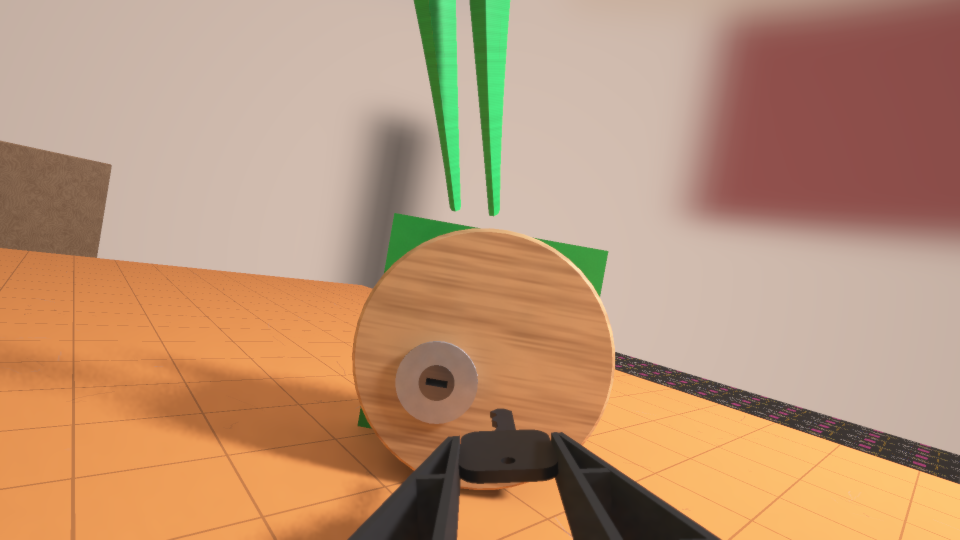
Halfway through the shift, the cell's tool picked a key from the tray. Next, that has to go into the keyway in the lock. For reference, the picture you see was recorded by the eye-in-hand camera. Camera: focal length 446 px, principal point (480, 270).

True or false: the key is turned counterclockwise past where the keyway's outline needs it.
True

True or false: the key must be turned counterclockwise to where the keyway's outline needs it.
False

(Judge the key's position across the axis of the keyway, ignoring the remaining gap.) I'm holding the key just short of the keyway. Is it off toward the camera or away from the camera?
It's off away from the camera.

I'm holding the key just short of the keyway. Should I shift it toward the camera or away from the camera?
I should shift it toward the camera.

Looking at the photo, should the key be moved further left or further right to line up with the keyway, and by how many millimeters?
Further left, 25 mm
